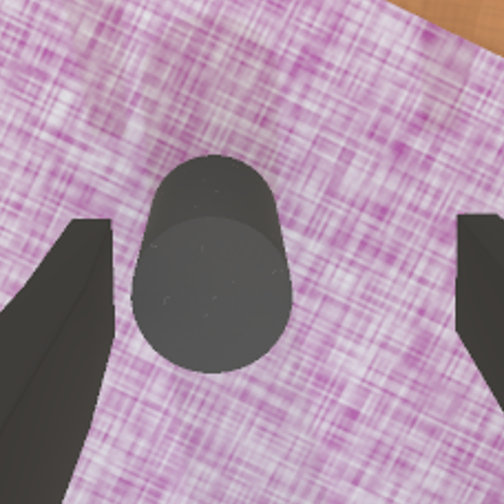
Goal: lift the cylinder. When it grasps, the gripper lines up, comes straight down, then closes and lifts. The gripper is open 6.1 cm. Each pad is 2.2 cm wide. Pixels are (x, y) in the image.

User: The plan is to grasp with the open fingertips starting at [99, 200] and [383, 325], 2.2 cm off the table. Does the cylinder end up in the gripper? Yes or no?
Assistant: Yes
